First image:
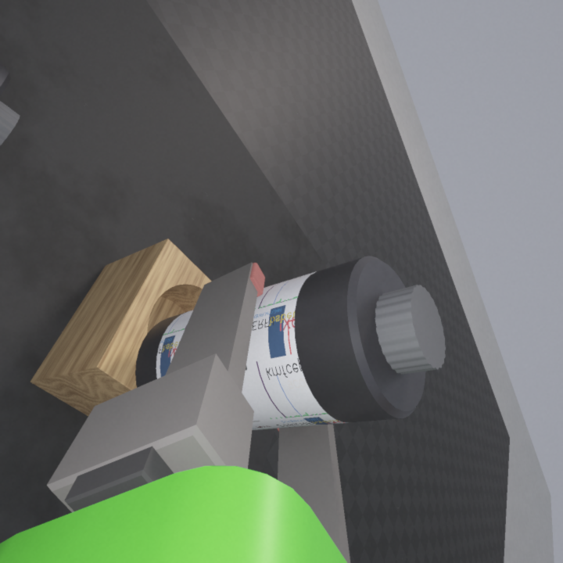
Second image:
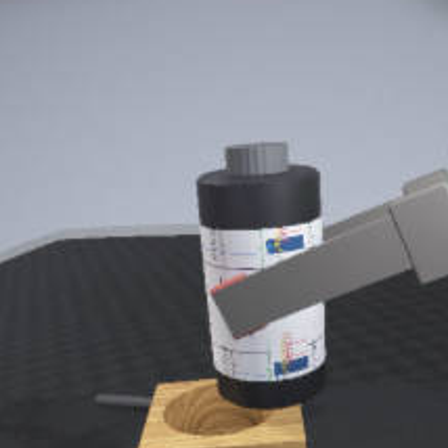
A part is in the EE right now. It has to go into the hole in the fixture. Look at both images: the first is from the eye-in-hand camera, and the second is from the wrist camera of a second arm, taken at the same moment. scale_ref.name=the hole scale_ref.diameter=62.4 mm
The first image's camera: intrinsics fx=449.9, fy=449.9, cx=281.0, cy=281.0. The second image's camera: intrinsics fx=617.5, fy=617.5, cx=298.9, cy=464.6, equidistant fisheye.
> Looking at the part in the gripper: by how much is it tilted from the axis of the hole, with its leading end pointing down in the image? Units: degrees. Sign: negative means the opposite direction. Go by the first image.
1

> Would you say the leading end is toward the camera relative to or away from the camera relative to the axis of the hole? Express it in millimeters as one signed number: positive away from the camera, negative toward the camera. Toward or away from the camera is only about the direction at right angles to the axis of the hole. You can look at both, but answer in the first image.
-24.9

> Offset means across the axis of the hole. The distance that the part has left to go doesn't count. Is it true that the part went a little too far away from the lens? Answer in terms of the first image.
No

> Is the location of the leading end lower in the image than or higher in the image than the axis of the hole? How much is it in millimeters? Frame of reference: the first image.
Lower, 15.6 mm

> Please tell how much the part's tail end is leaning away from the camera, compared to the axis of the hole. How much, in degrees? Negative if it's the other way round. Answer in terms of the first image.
-1

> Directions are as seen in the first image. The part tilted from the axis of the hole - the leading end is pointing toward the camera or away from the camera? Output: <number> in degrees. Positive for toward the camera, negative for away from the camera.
-1

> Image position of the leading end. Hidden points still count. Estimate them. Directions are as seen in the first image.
(183, 374)

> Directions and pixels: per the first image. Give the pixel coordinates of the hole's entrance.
(194, 340)

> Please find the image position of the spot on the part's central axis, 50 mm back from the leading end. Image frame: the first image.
(263, 358)

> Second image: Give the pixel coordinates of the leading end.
(271, 385)

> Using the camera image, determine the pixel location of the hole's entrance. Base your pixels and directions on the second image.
(220, 406)

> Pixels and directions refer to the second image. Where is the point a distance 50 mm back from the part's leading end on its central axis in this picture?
(265, 292)

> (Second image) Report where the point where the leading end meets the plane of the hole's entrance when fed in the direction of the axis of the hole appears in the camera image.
(273, 409)

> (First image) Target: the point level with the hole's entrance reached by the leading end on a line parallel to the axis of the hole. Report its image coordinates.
(163, 377)

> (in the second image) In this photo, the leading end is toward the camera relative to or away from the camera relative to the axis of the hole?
Toward
